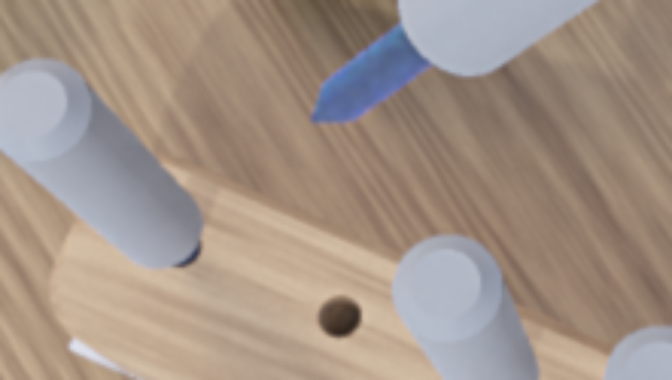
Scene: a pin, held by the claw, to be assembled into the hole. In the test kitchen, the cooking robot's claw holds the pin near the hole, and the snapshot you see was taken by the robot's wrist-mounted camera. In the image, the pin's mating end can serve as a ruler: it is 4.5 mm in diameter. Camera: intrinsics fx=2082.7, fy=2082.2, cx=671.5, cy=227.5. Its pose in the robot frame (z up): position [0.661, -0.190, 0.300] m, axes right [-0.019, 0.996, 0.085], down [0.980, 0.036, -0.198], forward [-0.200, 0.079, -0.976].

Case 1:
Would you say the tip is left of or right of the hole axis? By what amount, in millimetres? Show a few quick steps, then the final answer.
Tip at [314, 120], hole at [339, 316]
Gap along the axis ≈ 77.6 mm
Pushed straight in, it lands at [420, 291]
Its miss has a component of 79.4 px right
Scale that way ≈ 7.58 px/mm
Offset = 79.4 / 7.58 = 10.5 mm
=> 10.5 mm right

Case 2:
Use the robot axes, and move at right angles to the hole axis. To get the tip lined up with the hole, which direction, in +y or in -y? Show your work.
Move right ≈ -10.5 mm, along [-0.02, 0.99, 0.10]
Move down in the image ≈ 3.3 mm, along [1.00, 0.02, 0.04]
y: -10.5 × 0.99 + 3.3 × 0.02 = -10.3 mm
=> -y

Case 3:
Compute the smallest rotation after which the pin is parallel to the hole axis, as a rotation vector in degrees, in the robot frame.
[33, 3, 2]

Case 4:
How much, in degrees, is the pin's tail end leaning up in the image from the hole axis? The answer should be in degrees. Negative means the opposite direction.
3

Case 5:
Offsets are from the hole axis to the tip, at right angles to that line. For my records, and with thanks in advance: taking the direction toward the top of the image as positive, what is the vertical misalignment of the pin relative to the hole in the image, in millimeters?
+3.3 mm

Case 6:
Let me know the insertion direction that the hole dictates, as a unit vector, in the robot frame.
[0.04, 0.10, -0.99]

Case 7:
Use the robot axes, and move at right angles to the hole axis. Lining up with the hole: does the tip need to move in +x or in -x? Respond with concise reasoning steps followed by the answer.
Move right ≈ -10.5 mm, along [-0.02, 0.99, 0.10]
Move down in the image ≈ 3.3 mm, along [1.00, 0.02, 0.04]
x: -10.5 × -0.02 + 3.3 × 1.0 = 3.5 mm
=> +x
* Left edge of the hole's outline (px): [317, 316]
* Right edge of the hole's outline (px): [362, 316]
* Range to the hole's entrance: 27.8 cm
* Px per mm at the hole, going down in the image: 7.5
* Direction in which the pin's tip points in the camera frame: [-0.53, 0.25, 0.81]
